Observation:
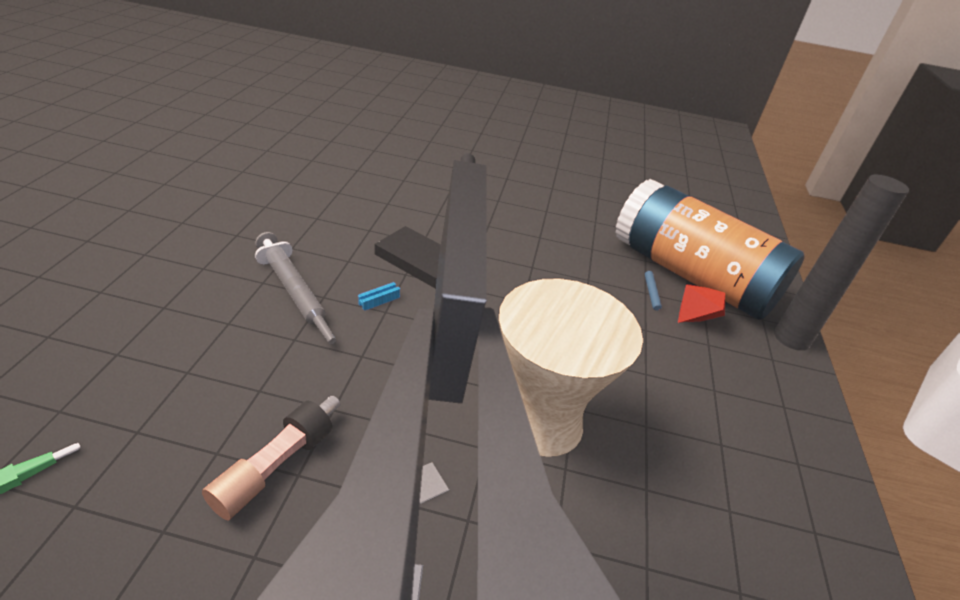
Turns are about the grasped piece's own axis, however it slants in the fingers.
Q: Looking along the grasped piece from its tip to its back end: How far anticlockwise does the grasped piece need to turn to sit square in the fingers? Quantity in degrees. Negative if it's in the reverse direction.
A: -9.6
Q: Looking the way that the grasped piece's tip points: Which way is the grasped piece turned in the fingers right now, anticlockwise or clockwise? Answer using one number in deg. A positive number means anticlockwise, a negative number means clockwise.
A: -9.6
